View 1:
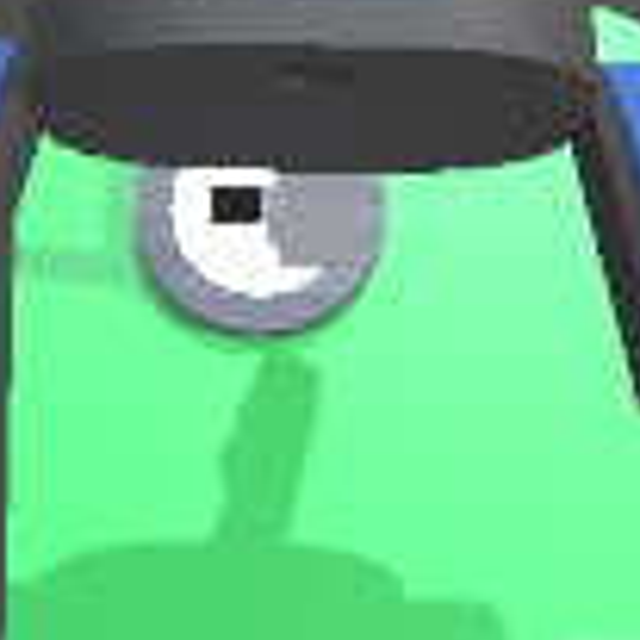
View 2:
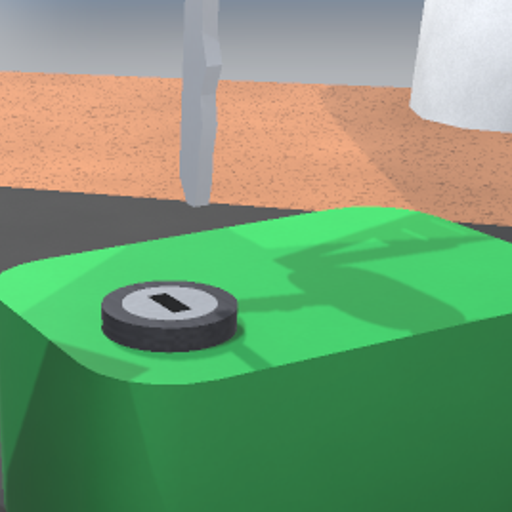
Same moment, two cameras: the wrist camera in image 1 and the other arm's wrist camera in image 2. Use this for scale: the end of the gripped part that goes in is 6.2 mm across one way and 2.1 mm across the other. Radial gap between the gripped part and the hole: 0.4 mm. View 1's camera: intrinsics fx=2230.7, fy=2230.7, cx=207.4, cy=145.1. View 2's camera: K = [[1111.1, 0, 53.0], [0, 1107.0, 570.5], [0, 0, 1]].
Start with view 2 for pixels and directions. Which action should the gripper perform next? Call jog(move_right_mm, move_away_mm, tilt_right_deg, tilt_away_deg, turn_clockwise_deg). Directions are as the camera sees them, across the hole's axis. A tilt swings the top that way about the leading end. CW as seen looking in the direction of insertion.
jog(-3.1, -5.0, 0, 0, -1)
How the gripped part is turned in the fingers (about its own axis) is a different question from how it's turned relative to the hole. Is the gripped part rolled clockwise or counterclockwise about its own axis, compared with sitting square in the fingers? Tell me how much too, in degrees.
2° counterclockwise
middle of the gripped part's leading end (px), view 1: (301, 255)
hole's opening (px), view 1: (260, 206)
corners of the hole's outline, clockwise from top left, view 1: (210, 186), (311, 186), (311, 226), (210, 226)
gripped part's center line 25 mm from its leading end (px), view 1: (304, 174)
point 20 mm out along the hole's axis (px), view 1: (256, 143)
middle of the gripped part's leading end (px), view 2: (197, 204)
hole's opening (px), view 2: (169, 303)
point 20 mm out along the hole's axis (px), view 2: (174, 139)
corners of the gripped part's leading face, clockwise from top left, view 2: (186, 203), (201, 201), (208, 204), (194, 207)
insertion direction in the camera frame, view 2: [0.03, 0.83, 0.55]
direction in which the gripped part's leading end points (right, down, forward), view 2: [0.03, 0.83, 0.55]
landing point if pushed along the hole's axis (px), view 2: (194, 289)
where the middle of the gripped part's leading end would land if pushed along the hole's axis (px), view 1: (300, 282)
